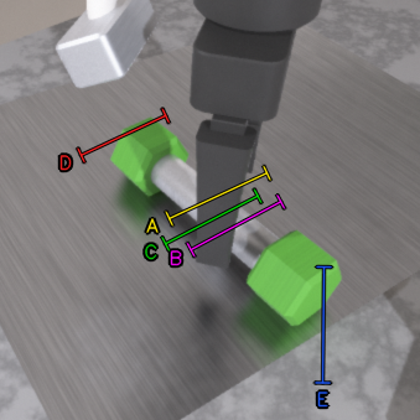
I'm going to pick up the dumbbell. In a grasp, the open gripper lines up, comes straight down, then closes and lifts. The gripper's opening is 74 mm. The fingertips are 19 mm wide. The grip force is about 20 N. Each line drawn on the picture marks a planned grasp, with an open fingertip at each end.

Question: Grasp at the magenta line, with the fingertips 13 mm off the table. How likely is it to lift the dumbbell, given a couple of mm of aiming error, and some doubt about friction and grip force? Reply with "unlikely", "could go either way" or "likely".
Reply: likely
